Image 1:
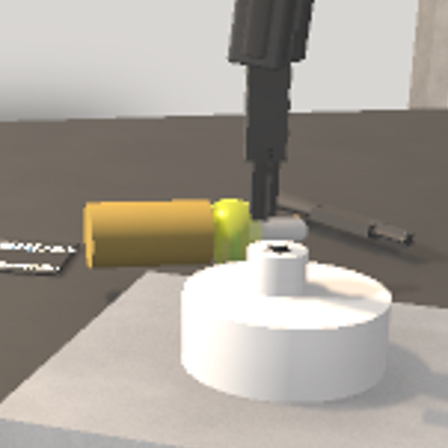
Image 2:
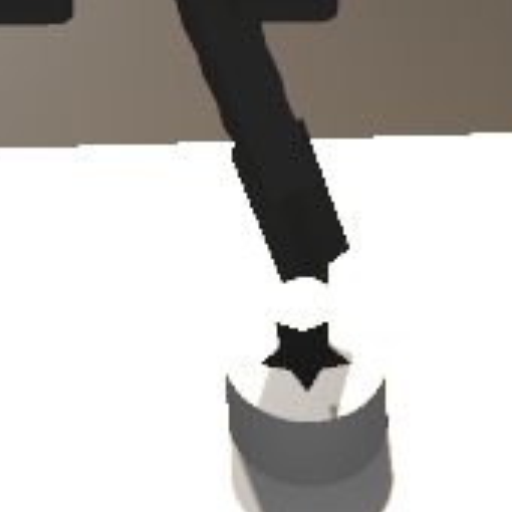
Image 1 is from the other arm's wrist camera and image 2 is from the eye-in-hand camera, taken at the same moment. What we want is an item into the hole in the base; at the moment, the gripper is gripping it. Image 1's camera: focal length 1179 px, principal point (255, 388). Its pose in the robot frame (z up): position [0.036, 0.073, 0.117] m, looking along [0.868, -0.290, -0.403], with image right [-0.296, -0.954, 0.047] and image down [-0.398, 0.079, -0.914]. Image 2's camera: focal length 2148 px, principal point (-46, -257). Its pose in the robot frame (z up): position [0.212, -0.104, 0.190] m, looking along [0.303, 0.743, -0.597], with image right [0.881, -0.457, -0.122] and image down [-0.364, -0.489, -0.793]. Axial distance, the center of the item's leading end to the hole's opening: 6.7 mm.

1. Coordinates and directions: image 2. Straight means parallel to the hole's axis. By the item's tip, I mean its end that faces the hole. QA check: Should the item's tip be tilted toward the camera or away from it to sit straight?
The tip should be tilted 3° toward the camera.

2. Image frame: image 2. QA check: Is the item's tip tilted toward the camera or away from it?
The tip is tilted 3° away from the camera.

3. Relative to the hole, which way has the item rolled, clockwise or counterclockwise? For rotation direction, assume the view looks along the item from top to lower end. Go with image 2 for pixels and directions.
Counterclockwise

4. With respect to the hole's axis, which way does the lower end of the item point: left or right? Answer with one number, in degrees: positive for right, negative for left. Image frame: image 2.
12

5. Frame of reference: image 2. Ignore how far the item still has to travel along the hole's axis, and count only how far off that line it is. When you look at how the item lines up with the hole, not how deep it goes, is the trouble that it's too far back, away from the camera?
Yes

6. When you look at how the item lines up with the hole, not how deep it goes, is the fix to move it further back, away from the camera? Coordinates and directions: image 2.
No

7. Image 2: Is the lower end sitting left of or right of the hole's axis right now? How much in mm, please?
Right, 0.8 mm

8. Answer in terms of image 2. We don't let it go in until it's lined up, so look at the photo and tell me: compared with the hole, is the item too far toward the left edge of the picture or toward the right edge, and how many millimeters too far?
Toward the right edge, 0.8 mm
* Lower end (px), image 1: (261, 216)
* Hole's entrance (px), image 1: (278, 249)
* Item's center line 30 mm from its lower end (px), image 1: (268, 85)
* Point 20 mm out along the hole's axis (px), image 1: (283, 159)
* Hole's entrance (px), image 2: (304, 352)
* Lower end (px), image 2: (311, 258)
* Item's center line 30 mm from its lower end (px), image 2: (218, 17)
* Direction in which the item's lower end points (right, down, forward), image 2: [0.33, 0.74, 0.59]
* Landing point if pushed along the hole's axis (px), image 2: (312, 309)
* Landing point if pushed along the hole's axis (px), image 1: (260, 245)

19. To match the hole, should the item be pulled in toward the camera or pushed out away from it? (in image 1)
Pulled in

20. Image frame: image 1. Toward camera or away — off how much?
1.9 mm away from the camera.
